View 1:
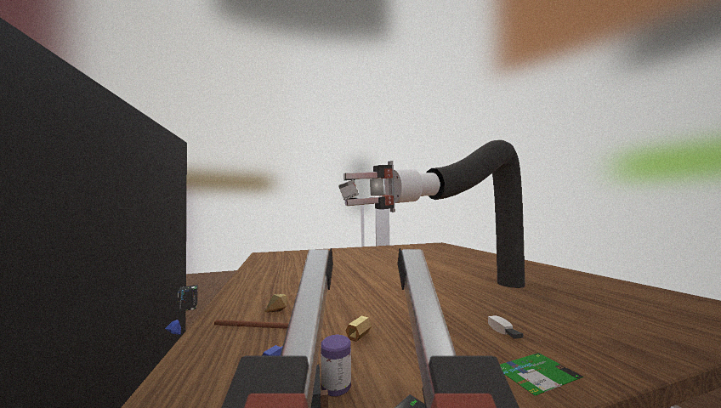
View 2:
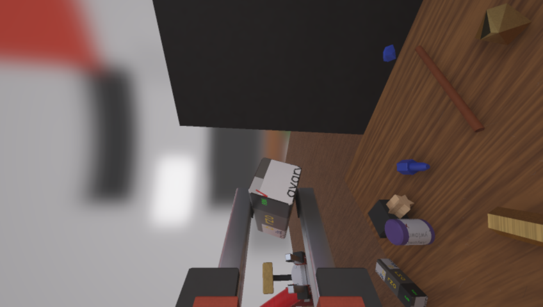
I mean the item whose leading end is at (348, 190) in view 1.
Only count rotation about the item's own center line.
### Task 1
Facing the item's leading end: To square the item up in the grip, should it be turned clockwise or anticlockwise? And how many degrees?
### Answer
clockwise, 18°
